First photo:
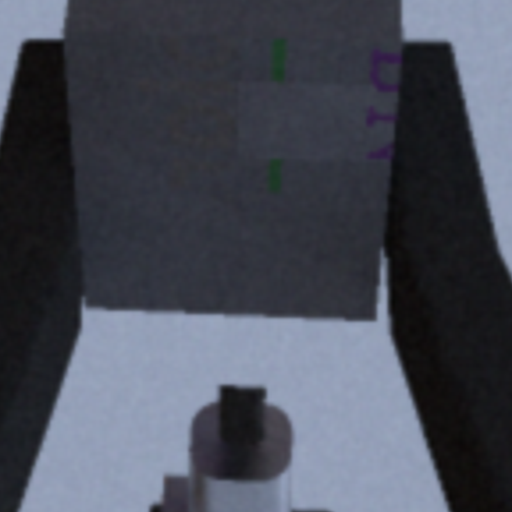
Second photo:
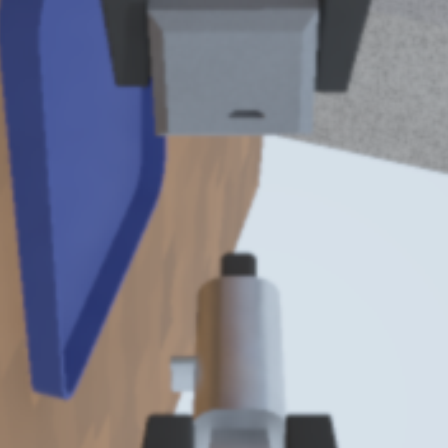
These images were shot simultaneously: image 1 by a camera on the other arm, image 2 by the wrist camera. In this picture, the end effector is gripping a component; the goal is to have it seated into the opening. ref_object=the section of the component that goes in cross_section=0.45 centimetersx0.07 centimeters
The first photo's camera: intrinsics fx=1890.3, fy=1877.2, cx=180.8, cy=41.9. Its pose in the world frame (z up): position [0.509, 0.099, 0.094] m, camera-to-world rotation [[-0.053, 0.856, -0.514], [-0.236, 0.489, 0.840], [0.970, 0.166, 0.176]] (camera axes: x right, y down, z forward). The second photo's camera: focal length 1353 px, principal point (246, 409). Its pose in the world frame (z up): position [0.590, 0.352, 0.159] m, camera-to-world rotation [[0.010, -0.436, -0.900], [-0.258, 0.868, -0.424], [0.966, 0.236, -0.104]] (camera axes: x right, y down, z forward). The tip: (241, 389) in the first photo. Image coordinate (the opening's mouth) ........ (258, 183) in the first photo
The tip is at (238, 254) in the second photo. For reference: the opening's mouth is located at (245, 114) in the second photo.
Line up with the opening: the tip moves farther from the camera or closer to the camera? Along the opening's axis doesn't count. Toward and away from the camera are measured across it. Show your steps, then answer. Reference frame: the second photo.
The second photo: tip at (238, 254), opening at (245, 114)
The first photo: tip at (241, 389), opening at (258, 183)
Let g be the gap along the axis, d the offset away from the second photo's camera, and s the offset to the right in the second photo
s ≈ -1.1 mm
In the second photo it looks 17.0 mm out along the axis: 0.61 g + 0.79 d = 17.0
In the first photo it looks 19.5 mm out along the axis: 0.66 g - 0.75 d + 0.02 s = 19.5
Solving: g = 28.8 mm, d = -0.7 mm
Final answer: farther
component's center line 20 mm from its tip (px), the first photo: (240, 502)
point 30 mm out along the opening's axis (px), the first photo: (253, 389)
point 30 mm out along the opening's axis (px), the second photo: (247, 265)
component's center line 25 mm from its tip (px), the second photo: (239, 407)
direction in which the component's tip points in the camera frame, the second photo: [-0.01, -0.77, 0.64]
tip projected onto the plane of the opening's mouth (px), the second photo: (237, 109)
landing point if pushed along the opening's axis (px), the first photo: (244, 189)
